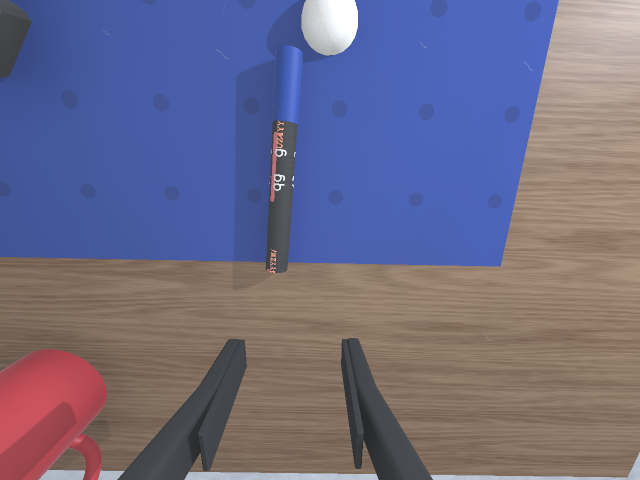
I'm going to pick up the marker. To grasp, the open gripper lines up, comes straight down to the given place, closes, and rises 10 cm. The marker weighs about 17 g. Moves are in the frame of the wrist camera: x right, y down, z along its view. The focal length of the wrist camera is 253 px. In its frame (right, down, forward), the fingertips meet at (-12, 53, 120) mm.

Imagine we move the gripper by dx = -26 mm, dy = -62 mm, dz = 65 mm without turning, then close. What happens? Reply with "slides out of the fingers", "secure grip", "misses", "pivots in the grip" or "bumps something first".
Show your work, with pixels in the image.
Open fingertips: (236, 227) and (298, 227)
Their height above the table: 3 mm
Way in: clear.
The fingers overlap it by 14 mm from their tips.
Width at the pads: 18 mm
Once gripped, the pads press on it head-on.
Weight: about 17 g
Center of mass: (282, 170), 40 mm horizontally from the middle of where it's gripped
The pads can hold that.
Answer: secure grip
